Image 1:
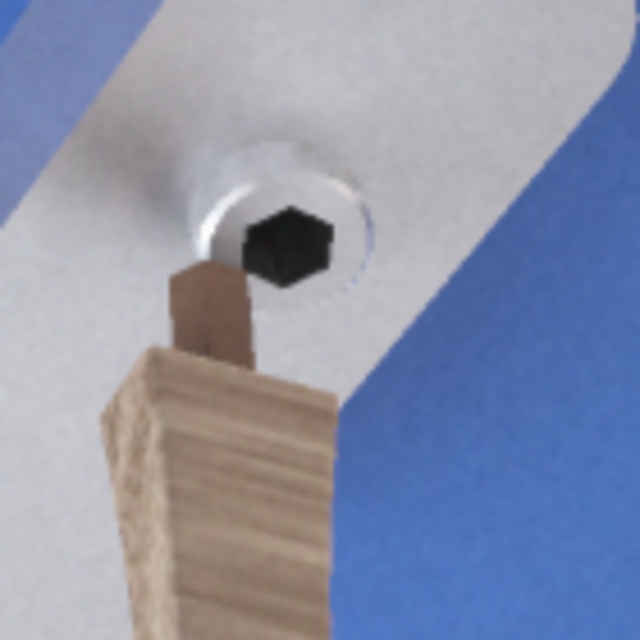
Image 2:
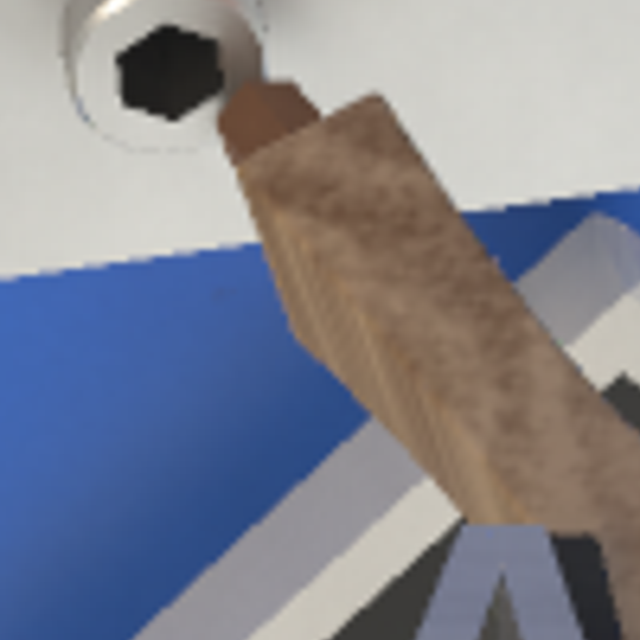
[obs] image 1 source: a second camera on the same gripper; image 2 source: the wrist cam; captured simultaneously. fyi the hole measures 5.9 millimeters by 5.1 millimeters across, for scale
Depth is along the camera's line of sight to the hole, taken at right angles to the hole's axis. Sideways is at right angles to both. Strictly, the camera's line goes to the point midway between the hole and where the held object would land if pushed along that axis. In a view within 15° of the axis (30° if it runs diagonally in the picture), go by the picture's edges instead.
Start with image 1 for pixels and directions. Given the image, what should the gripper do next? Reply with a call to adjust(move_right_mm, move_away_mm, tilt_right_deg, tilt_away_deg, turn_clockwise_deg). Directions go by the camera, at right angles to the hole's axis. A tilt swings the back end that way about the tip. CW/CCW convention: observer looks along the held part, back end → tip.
adjust(4.9, -0.5, 11, -11, 12)
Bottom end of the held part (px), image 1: (209, 286)
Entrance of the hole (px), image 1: (287, 247)
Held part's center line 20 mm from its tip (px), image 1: (227, 574)
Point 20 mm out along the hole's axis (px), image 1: (372, 469)
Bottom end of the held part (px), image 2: (258, 118)
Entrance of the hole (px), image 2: (170, 73)
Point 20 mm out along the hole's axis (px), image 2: (230, 337)
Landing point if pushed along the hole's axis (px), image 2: (256, 109)
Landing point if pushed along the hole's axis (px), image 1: (207, 279)
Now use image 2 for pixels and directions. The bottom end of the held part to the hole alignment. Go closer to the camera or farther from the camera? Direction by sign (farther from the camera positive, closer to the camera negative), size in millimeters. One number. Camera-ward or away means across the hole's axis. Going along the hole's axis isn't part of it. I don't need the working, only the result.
-3.3
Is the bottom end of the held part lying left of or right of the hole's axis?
Right
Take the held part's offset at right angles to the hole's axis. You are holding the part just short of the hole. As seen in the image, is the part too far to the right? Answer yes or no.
Yes
